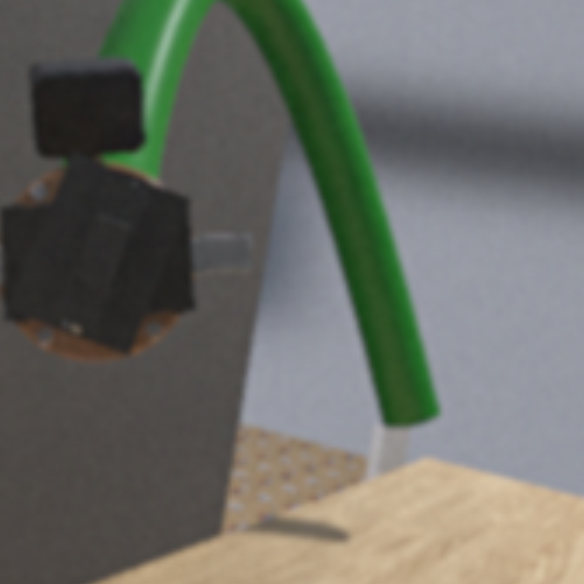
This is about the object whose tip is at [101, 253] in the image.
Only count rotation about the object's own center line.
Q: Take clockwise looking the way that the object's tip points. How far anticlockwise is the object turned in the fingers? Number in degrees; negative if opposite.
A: 24

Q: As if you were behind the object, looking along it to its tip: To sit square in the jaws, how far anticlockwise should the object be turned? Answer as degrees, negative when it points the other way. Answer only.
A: -24

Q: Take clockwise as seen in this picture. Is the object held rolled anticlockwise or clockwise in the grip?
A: clockwise
